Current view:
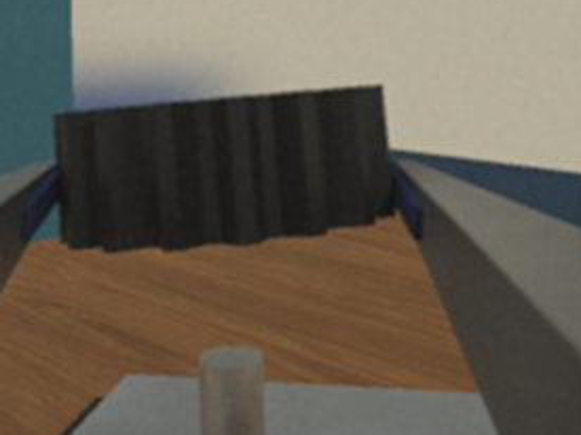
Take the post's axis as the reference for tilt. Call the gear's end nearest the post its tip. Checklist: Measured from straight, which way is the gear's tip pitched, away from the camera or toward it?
The tip is pitched 6° toward the camera.
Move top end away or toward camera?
toward
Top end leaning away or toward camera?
away
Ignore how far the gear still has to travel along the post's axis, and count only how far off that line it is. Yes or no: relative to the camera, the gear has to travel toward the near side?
Yes
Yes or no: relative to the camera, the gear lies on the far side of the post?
Yes
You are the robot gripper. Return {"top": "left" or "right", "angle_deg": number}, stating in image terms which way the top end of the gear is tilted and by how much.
{"top": "left", "angle_deg": 3}
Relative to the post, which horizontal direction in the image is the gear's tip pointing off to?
Right
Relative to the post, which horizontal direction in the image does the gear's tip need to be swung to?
Left
